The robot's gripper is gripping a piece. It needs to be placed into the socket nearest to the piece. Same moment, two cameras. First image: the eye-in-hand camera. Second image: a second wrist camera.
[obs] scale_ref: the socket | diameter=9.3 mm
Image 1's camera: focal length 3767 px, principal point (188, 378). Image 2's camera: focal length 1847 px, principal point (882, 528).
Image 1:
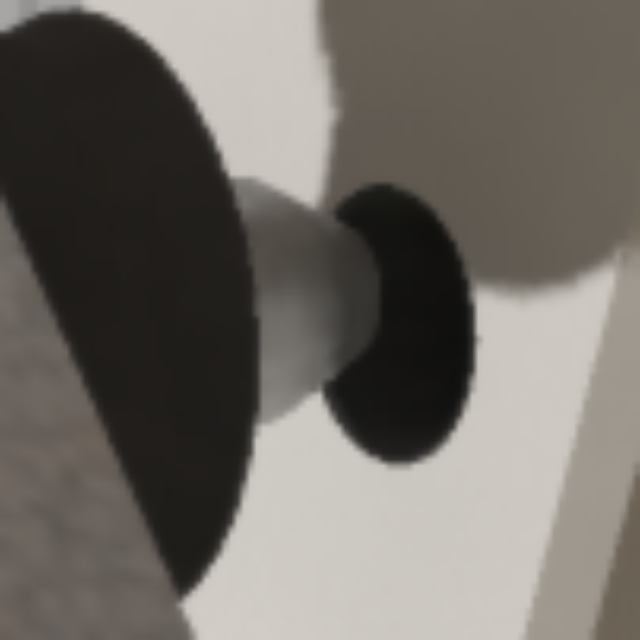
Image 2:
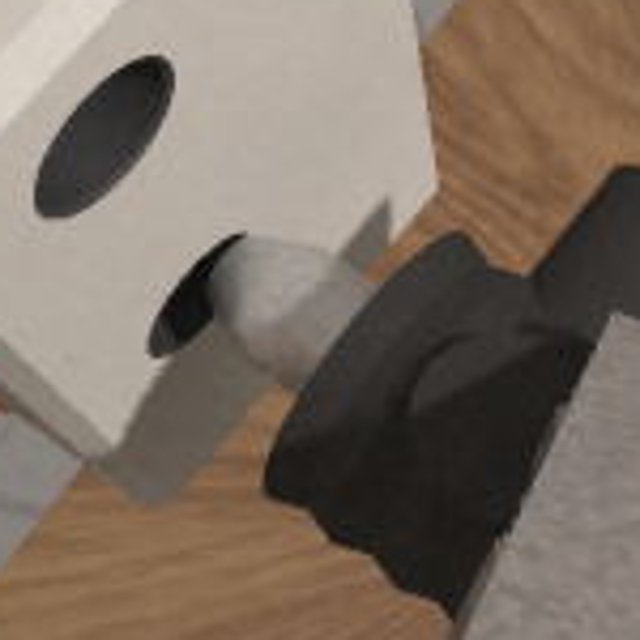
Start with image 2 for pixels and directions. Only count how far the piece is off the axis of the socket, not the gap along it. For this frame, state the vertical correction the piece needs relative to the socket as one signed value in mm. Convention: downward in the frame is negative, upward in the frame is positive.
-2.7 mm
